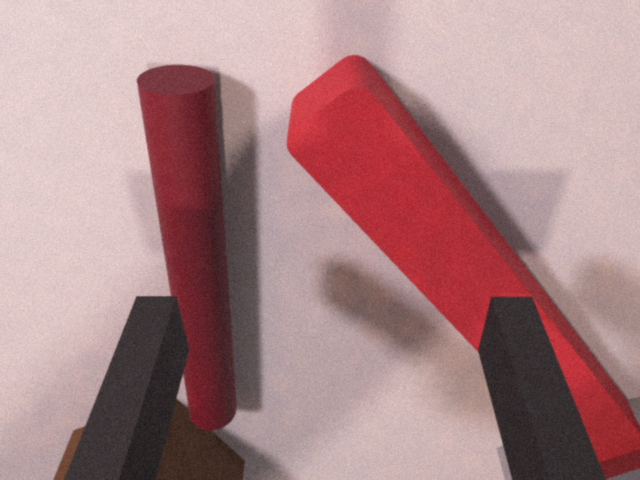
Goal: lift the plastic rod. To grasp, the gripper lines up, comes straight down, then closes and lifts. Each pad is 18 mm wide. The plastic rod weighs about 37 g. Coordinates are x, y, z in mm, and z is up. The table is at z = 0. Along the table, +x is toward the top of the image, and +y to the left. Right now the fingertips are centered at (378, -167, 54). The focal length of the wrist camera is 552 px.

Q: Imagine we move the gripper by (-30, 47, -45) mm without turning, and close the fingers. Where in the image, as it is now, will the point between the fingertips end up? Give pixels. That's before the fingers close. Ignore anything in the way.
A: (191, 284)

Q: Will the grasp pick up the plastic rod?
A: Yes.

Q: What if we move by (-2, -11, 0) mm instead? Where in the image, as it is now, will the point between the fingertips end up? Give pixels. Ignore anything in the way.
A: (380, 329)

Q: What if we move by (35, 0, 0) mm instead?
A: (335, 200)

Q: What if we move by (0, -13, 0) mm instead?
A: (389, 324)

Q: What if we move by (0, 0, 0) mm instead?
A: (330, 323)

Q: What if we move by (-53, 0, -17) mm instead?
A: (330, 398)

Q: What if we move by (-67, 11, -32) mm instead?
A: (298, 385)

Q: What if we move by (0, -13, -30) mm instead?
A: (379, 243)
